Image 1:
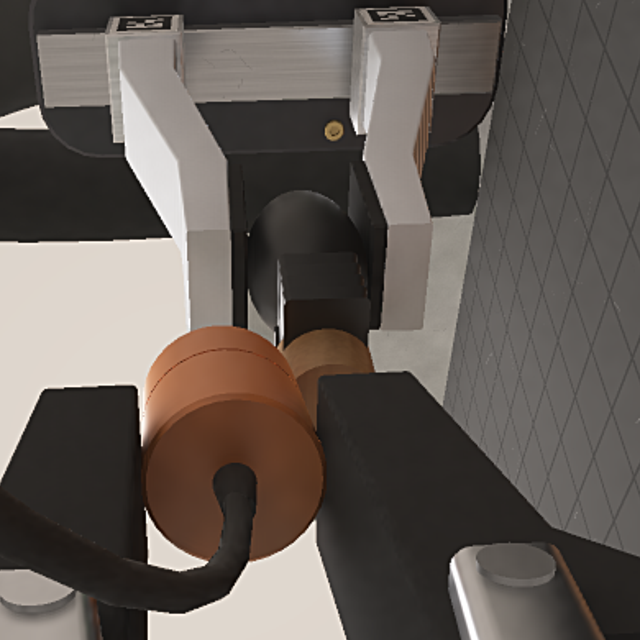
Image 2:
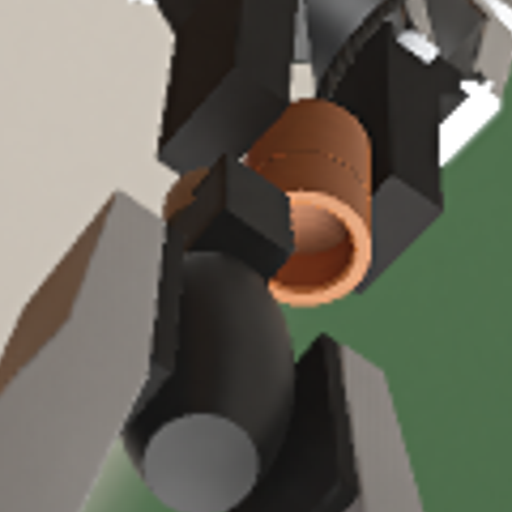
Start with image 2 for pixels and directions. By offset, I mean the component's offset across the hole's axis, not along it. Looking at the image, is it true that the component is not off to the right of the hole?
Yes
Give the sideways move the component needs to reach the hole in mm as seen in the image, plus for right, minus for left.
+12 mm
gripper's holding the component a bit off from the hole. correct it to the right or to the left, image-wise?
to the right
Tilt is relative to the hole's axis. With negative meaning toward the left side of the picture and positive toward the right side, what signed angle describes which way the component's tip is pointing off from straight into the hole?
-4°
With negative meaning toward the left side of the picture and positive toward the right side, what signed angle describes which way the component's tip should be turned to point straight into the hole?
+4°
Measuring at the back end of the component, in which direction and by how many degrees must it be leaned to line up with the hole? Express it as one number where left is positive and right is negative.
+4°
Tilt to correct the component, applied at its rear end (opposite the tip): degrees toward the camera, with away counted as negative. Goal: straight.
-12°
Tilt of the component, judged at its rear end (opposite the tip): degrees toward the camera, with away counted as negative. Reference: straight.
12°
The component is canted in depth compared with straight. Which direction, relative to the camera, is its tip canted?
Away from the camera
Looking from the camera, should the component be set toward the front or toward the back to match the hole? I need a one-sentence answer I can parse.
It should be set toward the back.
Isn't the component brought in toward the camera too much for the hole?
Yes
